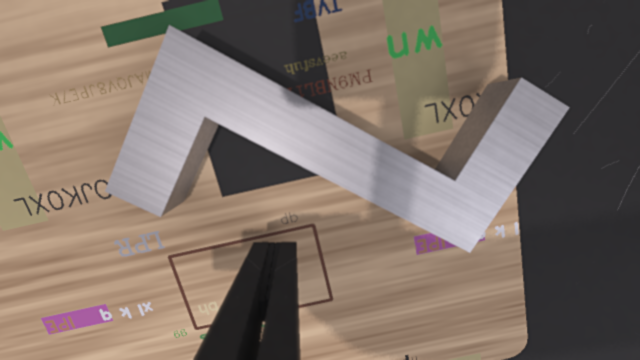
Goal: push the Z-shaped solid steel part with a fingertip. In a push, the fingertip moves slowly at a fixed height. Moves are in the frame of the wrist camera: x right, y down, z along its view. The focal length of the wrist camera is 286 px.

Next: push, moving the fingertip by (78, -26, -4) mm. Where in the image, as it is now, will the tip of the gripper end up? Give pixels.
(470, 188)

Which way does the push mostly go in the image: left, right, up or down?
right

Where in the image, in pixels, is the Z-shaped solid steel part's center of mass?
(332, 147)

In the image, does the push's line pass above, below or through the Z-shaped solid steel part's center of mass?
Below it

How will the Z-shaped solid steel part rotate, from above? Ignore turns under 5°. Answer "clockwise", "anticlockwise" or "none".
anticlockwise
